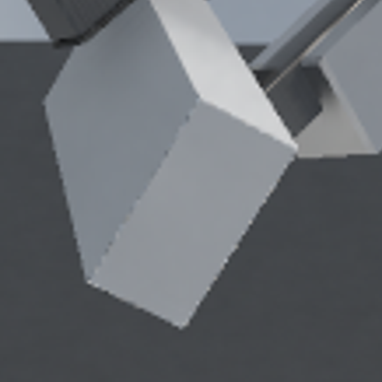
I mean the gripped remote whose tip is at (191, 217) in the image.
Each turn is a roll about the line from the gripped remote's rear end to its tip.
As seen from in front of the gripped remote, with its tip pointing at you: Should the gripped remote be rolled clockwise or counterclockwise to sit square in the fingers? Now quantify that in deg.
clockwise, 30 deg

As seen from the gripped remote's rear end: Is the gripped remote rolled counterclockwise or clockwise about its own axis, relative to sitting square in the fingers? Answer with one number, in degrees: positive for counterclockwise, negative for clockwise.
-30

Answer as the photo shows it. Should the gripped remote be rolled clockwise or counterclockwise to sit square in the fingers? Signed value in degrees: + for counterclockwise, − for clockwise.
-30

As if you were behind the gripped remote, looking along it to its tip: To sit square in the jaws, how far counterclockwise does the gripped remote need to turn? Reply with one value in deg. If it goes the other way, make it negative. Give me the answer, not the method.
30
